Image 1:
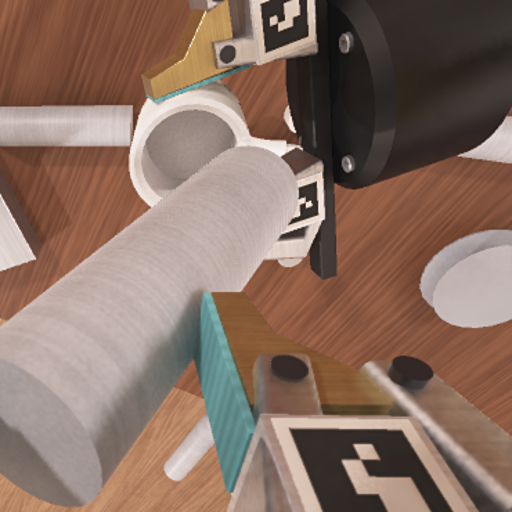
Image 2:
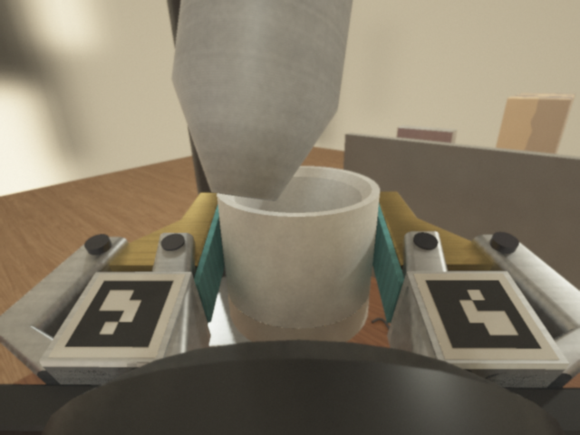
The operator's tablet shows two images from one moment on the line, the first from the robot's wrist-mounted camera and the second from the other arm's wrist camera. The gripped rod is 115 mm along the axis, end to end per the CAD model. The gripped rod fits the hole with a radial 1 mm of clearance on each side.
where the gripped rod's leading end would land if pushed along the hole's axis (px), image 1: (261, 172)
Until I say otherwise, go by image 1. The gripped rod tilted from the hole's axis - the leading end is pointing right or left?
right
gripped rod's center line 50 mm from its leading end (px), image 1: (197, 246)
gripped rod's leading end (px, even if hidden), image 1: (263, 178)
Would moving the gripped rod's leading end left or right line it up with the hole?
left
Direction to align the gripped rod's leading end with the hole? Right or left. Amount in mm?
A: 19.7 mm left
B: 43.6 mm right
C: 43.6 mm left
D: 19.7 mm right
A
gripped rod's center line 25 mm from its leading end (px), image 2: (264, 47)
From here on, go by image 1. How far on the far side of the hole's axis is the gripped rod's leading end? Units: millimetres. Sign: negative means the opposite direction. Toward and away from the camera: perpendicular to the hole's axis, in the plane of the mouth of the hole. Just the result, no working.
9.1
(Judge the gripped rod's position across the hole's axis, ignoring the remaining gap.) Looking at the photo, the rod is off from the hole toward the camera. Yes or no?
No
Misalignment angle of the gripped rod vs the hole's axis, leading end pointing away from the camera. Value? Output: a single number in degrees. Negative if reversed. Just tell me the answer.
9
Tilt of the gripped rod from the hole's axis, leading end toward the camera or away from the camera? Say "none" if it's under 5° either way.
away
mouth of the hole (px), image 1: (189, 162)
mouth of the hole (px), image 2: (297, 185)
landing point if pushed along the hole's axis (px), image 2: (246, 220)
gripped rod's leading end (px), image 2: (244, 196)
